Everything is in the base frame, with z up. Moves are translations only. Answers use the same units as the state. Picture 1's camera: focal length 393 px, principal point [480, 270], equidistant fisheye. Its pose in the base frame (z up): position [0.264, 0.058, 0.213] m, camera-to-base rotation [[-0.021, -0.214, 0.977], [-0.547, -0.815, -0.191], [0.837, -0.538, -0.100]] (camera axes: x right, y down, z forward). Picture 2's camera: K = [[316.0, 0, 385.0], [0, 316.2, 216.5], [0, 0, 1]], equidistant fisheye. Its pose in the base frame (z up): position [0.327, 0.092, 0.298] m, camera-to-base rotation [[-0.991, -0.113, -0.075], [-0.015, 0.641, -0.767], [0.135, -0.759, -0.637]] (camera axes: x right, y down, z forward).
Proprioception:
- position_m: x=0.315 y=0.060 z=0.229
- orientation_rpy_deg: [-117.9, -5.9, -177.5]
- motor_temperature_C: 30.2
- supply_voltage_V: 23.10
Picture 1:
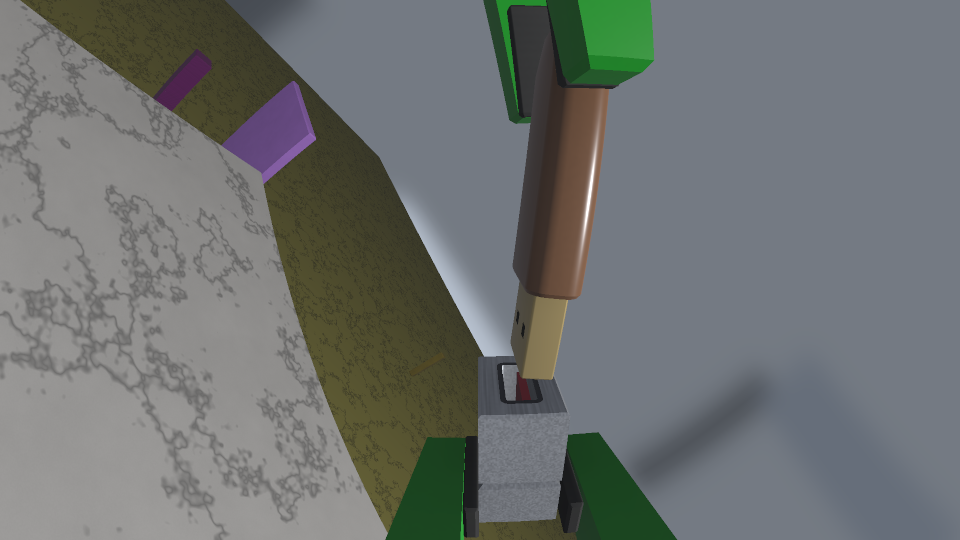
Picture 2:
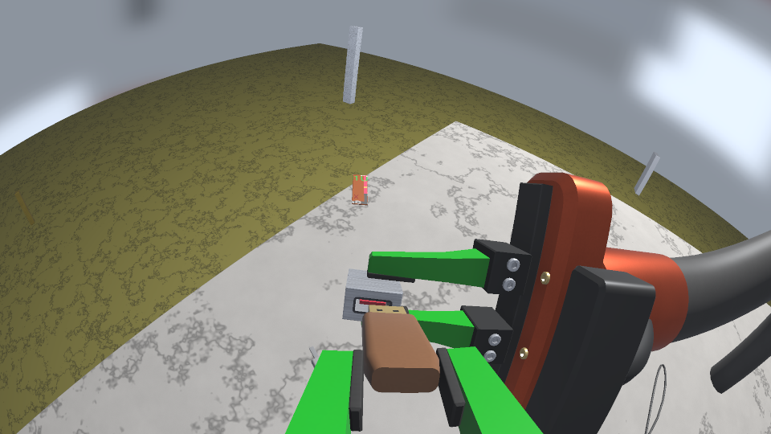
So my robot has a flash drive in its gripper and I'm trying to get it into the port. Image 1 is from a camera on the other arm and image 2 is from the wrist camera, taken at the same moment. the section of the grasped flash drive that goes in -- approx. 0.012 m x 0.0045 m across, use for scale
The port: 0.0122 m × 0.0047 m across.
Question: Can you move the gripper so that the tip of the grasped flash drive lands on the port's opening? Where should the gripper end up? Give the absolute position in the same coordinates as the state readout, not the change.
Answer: x=0.319 y=0.056 z=0.225
